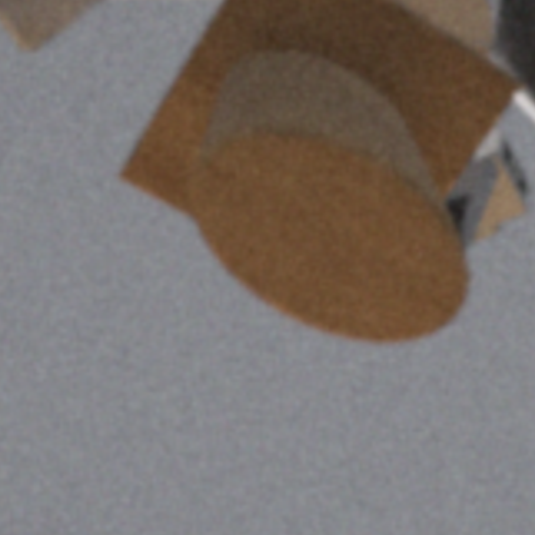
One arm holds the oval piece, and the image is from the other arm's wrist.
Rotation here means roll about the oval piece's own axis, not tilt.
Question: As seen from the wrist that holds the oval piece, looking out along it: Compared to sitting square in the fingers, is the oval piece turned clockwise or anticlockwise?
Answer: Clockwise
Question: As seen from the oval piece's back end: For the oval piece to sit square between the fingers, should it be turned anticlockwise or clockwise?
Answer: Anticlockwise
